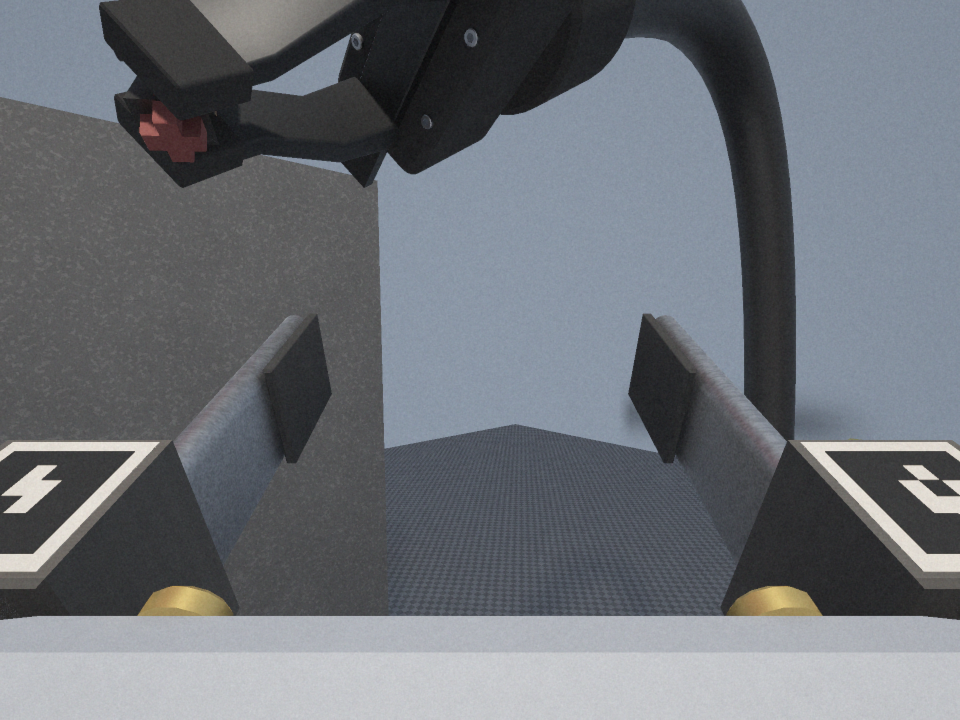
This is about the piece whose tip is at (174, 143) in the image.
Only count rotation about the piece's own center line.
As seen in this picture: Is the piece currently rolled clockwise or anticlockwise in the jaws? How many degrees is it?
anticlockwise, 16°
